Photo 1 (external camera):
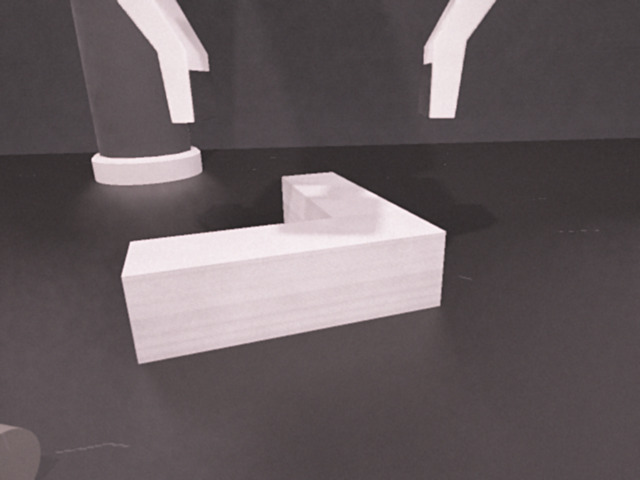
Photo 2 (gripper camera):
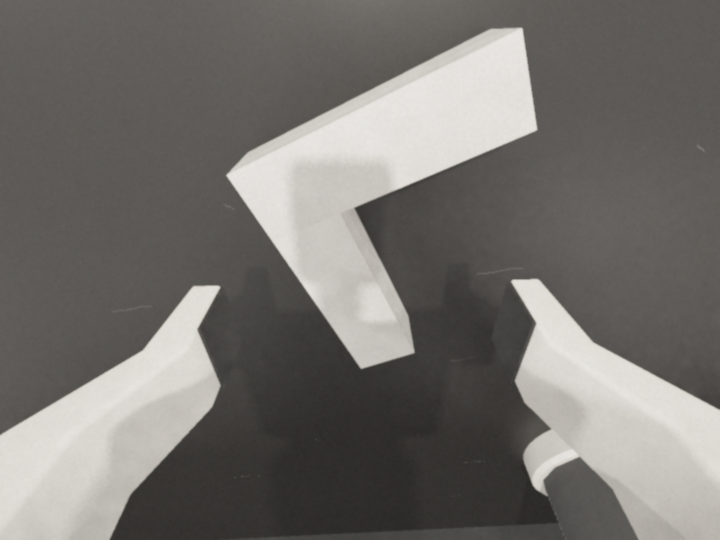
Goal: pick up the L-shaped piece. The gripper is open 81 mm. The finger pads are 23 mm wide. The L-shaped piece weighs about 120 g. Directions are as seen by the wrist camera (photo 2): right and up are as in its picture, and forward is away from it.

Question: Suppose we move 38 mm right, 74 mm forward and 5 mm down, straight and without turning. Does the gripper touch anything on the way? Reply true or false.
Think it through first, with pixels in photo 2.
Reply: Path of the gripper's tip: [365, 313] to [435, 303]
Height above the table: 61 mm to 3 mm
After 49 mm, a finger hits the L-shaped piece at [322, 312].
Answer: true

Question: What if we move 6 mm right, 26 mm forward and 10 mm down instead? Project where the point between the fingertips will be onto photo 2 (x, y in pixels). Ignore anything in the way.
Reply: [379, 331]

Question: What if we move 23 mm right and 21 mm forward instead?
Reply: [425, 305]
